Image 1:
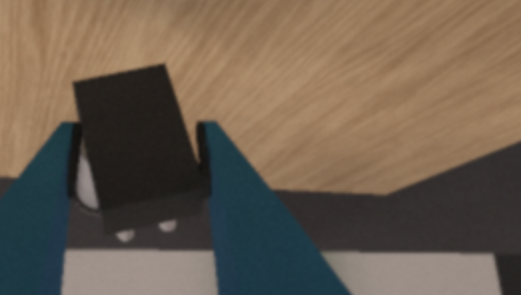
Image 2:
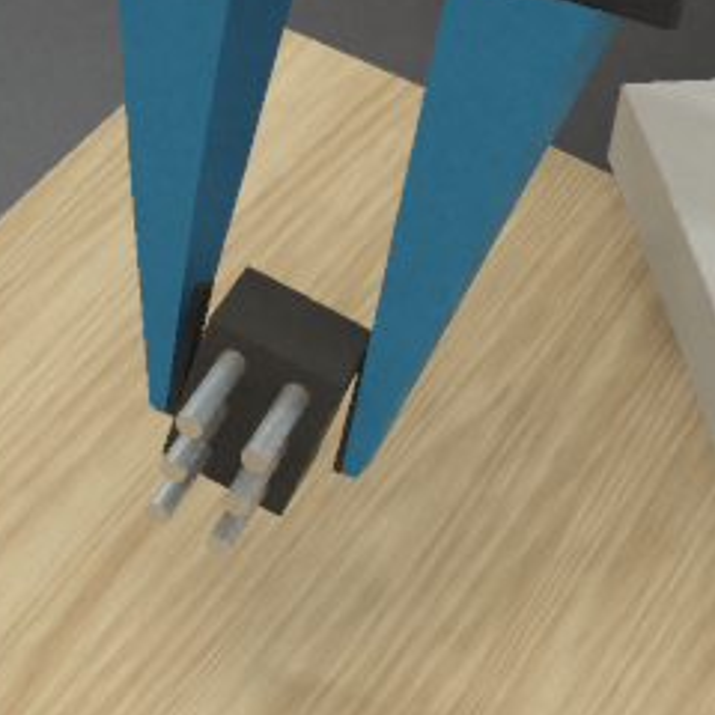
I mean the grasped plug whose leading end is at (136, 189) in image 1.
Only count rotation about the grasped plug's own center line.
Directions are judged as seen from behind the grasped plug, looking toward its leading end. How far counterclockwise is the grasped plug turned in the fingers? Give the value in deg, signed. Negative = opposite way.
+14
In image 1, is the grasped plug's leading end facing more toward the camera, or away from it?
Away
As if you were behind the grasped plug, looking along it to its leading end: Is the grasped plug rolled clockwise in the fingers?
No
